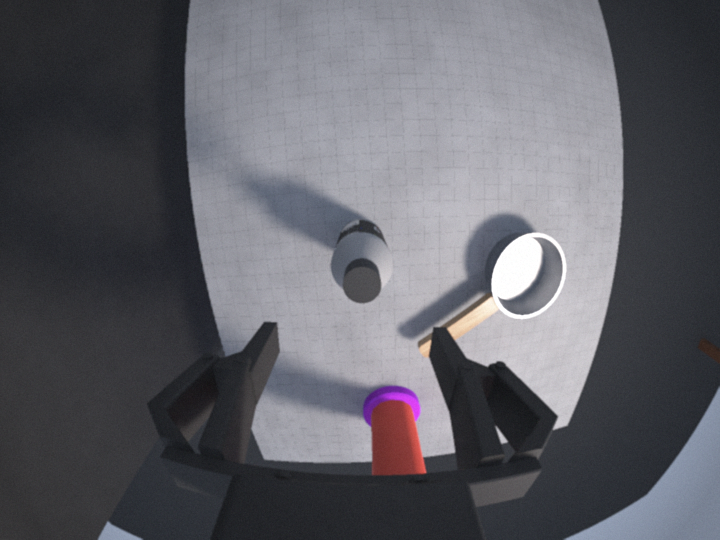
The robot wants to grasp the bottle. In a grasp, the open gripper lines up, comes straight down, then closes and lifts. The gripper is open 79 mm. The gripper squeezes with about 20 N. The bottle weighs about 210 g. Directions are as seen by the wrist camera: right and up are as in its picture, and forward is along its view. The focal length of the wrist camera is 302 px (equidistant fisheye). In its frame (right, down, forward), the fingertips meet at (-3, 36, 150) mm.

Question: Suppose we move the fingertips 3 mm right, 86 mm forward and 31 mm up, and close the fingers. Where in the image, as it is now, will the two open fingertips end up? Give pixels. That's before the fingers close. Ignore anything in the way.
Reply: (310, 274) and (410, 278)

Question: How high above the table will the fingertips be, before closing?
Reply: 138 mm

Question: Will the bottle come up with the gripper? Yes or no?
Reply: Yes
